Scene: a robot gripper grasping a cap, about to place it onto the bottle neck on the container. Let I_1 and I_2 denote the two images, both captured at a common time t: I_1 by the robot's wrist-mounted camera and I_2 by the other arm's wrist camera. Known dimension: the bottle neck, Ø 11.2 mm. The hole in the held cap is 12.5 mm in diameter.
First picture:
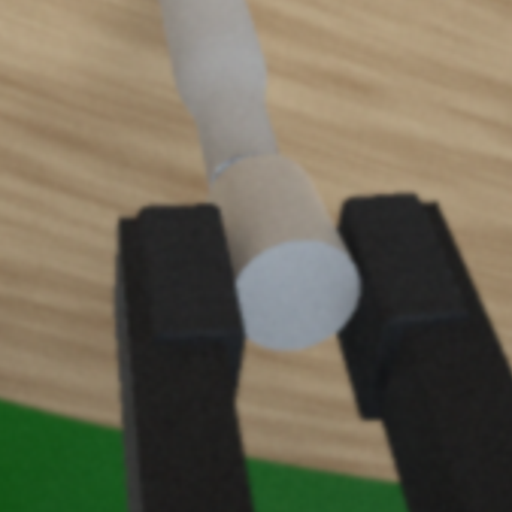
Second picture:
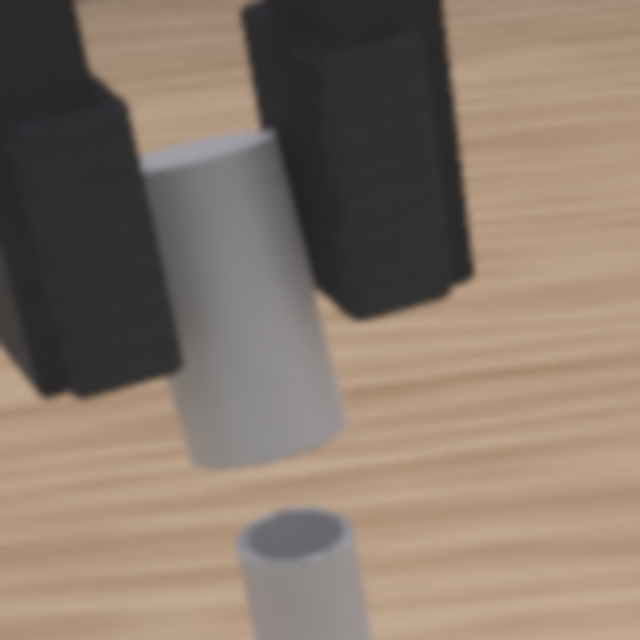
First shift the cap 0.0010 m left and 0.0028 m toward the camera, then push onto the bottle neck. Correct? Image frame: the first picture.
No. That move goes the wrong way. Tilt the cap's rear end 3° left and 14° away from the camera, pivoting on its leading end. Shift the cap 0.0010 m left and 0.0028 m away from the camera. Then slide it straight on.
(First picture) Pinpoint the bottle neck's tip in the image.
(248, 184)
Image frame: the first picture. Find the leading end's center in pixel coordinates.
(260, 203)
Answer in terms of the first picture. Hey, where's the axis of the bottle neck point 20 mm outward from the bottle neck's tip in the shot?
(270, 277)
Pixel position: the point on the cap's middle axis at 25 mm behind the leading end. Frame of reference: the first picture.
(294, 292)
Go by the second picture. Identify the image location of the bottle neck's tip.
(294, 534)
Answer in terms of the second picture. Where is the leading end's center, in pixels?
(270, 443)
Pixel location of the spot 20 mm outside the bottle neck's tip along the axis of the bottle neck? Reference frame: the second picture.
(256, 333)
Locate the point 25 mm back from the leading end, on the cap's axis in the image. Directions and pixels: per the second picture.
(192, 163)
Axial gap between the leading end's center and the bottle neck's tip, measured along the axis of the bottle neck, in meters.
0.0081 m
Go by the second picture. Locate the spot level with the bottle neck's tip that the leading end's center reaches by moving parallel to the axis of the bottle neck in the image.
(285, 521)
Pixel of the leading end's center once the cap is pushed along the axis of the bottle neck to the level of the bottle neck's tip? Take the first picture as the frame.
(251, 168)
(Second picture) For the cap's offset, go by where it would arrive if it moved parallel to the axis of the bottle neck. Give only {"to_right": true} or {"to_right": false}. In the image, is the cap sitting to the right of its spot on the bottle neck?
{"to_right": false}
